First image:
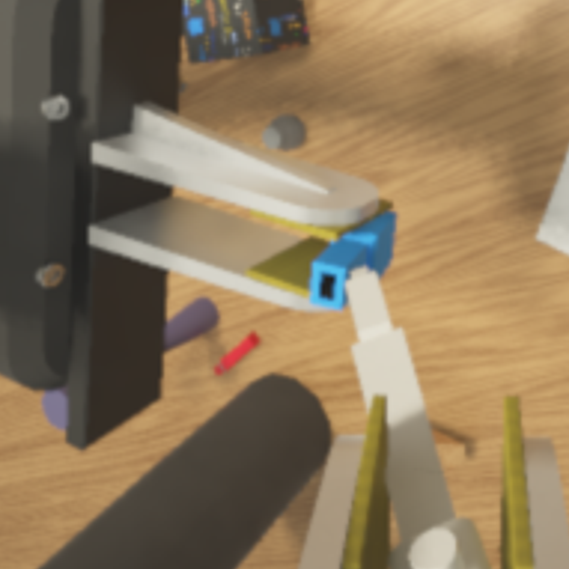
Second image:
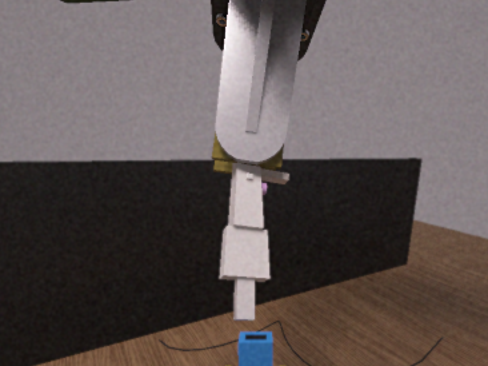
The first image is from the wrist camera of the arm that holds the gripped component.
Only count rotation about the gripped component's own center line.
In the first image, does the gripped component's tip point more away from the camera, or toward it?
away

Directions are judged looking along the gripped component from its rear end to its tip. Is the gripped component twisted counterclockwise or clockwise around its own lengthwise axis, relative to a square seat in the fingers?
counterclockwise
